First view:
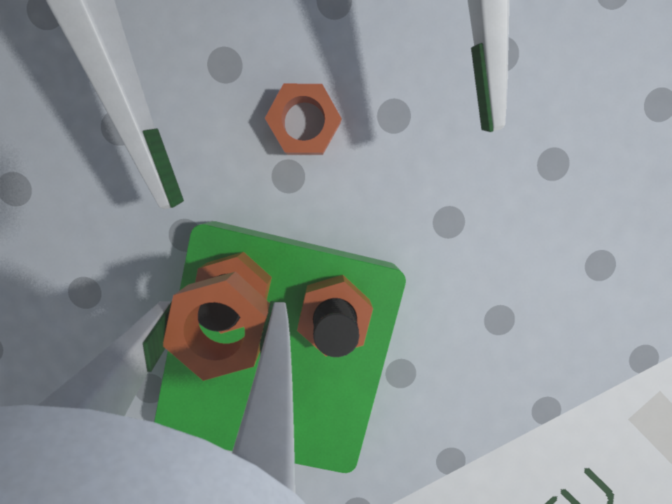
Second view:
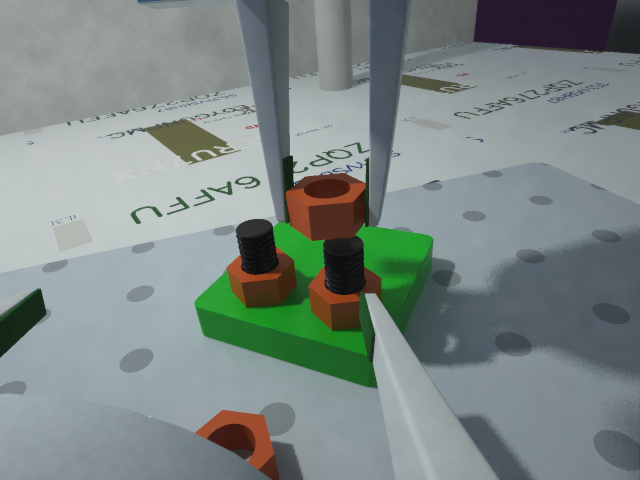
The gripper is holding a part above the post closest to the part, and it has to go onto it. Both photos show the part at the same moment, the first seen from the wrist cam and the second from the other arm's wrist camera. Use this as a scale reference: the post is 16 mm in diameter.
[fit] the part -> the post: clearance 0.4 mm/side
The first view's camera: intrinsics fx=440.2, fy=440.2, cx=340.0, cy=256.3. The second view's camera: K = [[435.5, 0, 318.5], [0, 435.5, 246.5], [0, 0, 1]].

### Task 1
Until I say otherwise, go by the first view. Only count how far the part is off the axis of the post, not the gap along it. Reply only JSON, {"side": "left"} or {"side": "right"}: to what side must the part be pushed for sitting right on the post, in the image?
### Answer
{"side": "left"}
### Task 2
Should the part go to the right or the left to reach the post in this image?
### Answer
The left
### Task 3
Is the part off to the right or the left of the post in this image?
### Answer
The right
